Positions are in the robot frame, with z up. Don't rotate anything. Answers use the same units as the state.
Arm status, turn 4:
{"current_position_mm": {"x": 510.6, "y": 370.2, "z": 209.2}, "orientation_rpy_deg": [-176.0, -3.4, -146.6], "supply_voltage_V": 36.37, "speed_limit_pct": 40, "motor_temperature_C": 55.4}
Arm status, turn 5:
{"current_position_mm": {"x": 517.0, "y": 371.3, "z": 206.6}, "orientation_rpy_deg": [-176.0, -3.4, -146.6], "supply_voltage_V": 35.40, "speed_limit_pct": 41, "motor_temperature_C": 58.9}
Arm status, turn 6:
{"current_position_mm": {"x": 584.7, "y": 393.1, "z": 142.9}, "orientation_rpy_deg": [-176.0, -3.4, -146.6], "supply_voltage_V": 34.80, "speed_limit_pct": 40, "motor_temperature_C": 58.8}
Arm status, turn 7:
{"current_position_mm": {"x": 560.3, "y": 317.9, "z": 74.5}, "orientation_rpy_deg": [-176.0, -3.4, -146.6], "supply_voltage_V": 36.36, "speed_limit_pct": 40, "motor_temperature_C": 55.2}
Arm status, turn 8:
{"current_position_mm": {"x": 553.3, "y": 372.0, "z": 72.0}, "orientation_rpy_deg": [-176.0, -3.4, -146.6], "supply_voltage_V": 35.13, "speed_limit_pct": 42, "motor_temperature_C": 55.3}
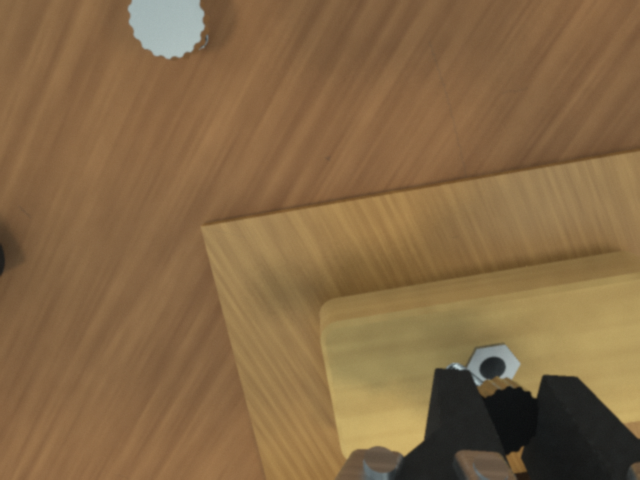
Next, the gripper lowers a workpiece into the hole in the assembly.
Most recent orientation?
[-176.0, -3.4, -146.6]

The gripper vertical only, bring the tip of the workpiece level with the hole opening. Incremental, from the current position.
{"x": 0.0, "y": 0.0, "z": -2.7}

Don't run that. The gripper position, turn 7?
{"x": 560.3, "y": 317.9, "z": 74.5}
